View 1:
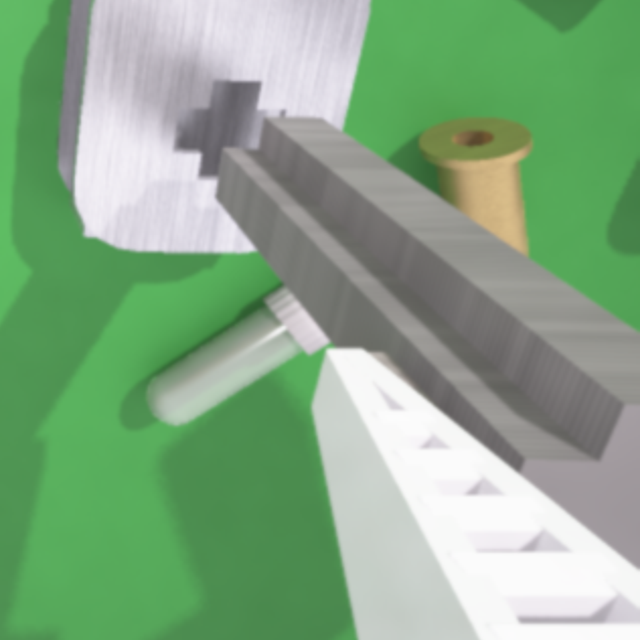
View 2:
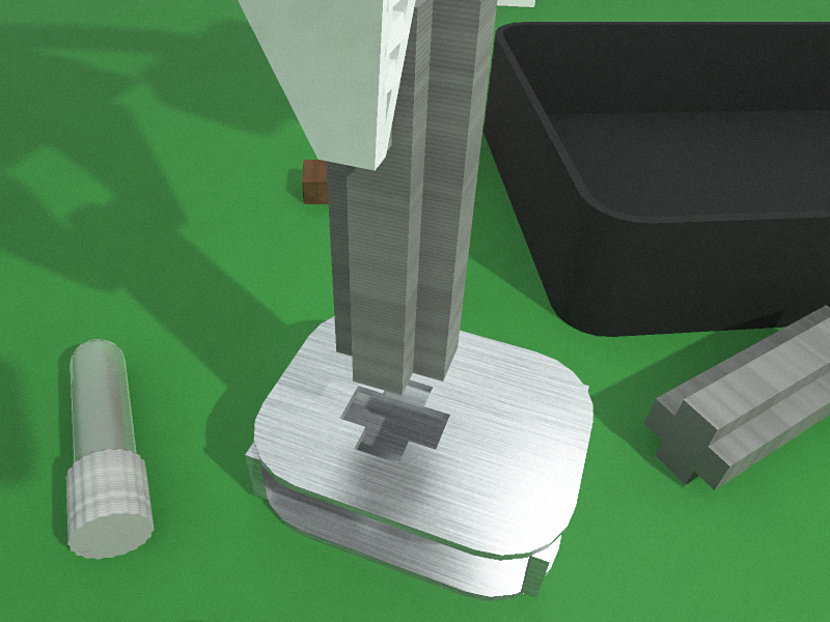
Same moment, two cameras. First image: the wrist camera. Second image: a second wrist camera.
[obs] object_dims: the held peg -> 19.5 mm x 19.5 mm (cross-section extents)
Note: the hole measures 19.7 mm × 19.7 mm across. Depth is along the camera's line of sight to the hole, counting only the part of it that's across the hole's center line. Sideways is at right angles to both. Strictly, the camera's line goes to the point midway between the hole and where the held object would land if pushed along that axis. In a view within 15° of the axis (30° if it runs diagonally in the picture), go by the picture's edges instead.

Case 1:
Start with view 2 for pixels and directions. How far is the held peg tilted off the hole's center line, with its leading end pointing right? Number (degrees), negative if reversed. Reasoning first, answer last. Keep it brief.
Leading end at x=397, y=349
50 mm back along its center line: x=406, y=64
If it were straight, that would be at x=407, y=71
The difference has a component of 1.0 px left
At about 8.05 px/mm, that's 1.0 / 8.05 = 0.1 mm
Its rear end leans asin(0.1 / 50) = 0° that way
Answer: 0

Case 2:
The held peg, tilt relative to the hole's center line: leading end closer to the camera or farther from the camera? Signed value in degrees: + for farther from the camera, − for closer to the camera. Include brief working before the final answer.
If it were straight, the held peg would be seen about 43° from end-on
It's seen about 46° from end-on
Its rear end leans 46 - 43 = 3° farther from the camera, so its leading end points closer to the camera
Answer: -3

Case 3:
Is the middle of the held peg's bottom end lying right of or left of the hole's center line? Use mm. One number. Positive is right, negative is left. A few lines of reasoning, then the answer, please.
Leading end at x=397, y=349, hole at x=395, y=416
Gap along the axis ≈ 19.0 mm
Pushed straight in, it lands at x=395, y=416
Its miss has a component of 0.1 px left
Scale that way ≈ 5.14 px/mm
Offset = 0.1 / 5.14 = 0.0 mm
Answer: 0.0
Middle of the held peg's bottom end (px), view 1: x=280, y=174
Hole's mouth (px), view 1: x=229, y=131
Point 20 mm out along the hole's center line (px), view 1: x=283, y=176
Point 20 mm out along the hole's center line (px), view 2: x=397, y=345
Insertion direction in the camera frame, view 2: [-0.04, 0.73, 0.69]
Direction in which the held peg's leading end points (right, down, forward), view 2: [-0.04, 0.75, 0.65]
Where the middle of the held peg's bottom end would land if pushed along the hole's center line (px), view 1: x=229, y=131

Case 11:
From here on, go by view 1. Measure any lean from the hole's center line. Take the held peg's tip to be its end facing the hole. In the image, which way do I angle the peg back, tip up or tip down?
Tip down

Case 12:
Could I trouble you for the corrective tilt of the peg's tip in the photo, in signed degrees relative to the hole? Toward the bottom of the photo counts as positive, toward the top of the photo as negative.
+2°
